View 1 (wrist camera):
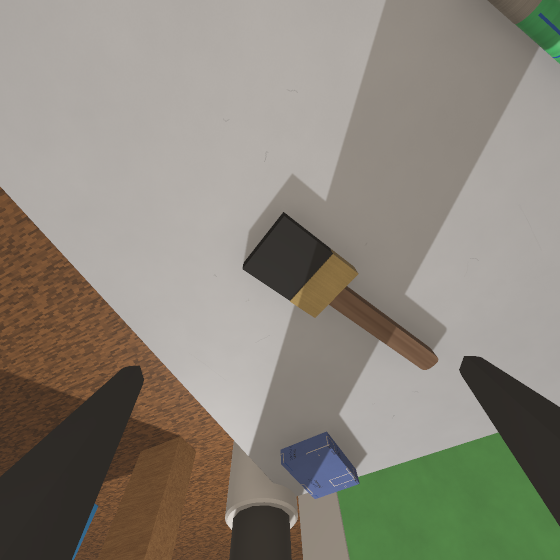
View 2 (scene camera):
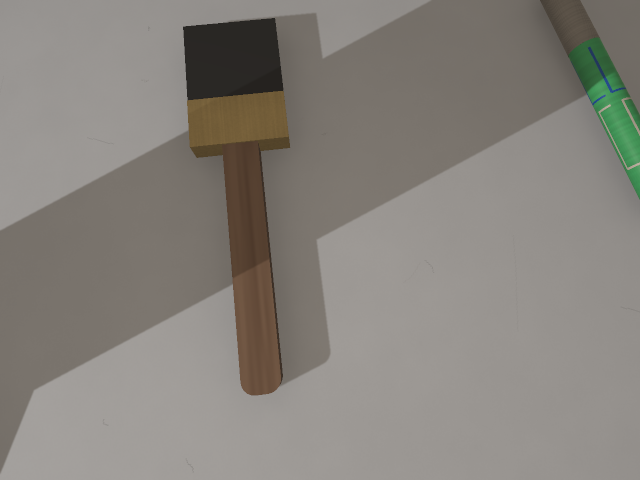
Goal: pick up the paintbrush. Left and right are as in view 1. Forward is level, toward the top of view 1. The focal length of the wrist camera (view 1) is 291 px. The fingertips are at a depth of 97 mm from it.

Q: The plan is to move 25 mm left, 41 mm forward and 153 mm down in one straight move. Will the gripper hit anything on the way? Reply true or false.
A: true

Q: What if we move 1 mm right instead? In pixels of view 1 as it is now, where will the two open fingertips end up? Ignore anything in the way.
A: (143, 372) and (463, 363)
